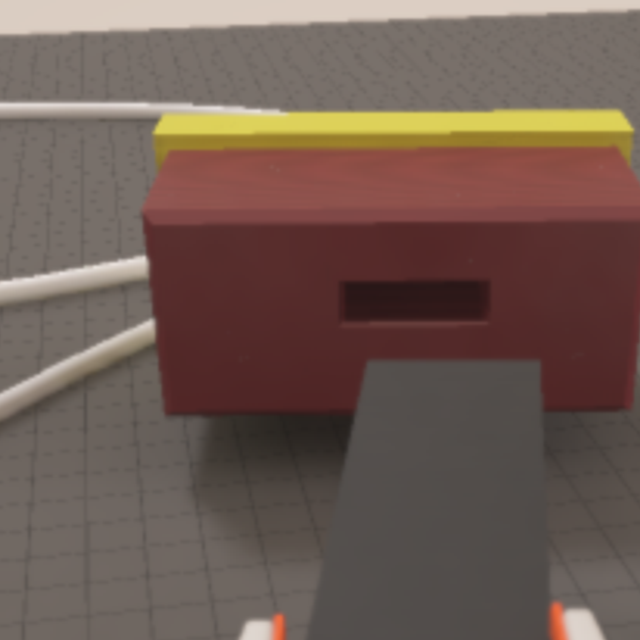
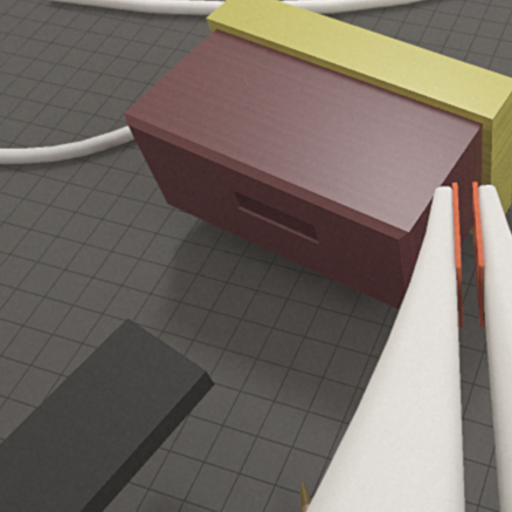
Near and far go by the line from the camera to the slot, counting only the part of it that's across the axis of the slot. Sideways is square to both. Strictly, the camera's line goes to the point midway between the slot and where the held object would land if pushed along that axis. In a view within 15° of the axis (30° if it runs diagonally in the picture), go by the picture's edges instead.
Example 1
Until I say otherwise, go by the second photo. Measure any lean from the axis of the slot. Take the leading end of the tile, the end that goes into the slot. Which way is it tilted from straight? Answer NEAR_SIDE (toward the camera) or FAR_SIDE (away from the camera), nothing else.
NEAR_SIDE
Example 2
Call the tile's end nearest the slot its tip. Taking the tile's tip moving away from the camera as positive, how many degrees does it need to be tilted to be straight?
3°
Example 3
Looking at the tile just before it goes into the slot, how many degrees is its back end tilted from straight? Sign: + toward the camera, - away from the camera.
-3°
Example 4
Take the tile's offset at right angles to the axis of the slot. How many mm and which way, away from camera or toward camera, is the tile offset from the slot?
5.9 mm toward the camera.
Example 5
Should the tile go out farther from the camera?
Yes
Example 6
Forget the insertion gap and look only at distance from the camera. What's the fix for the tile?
Move it away from the camera.
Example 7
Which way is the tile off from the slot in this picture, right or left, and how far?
Right, 1.2 mm
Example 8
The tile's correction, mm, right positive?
-1.2 mm
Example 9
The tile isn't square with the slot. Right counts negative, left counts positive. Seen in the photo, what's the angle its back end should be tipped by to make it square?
-4°
